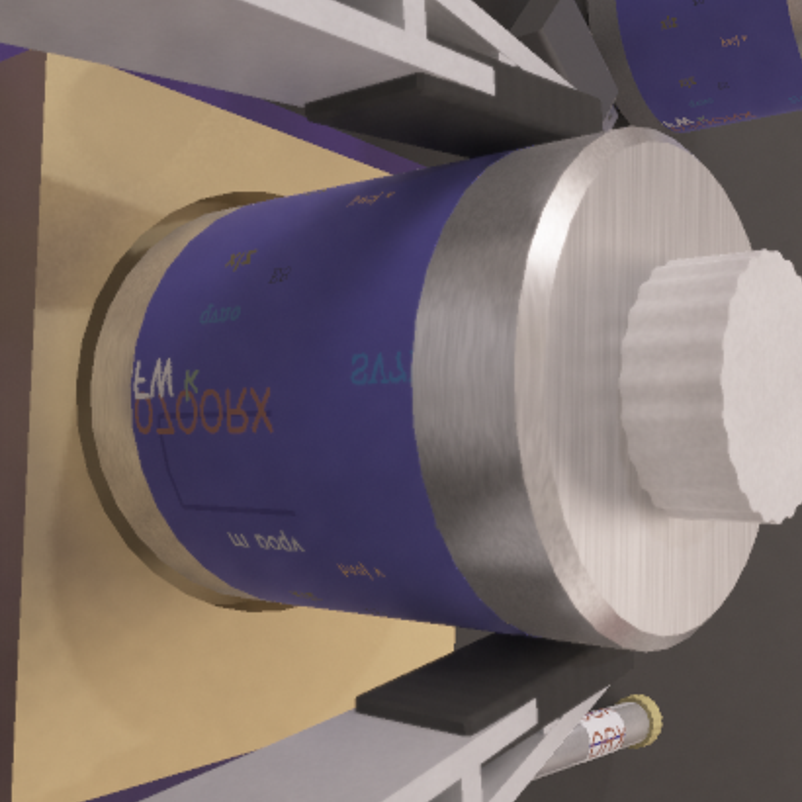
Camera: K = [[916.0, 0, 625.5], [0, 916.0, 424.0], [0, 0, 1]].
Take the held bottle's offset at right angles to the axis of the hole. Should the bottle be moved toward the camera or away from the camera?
away from the camera
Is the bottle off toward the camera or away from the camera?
toward the camera
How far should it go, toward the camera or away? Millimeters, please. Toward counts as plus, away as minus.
-2.2 mm
